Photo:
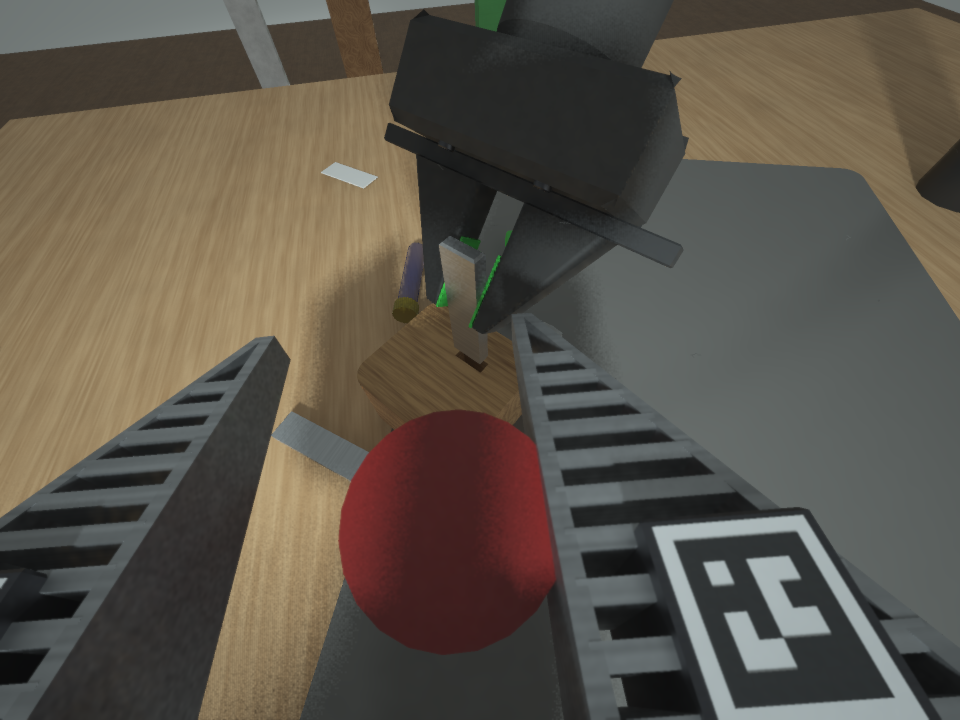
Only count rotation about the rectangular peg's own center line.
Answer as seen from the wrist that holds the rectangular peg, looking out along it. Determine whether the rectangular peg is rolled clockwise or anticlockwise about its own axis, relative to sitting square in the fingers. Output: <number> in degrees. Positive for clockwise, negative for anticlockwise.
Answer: 0

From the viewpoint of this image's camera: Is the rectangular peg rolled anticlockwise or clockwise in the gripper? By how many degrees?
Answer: 0°
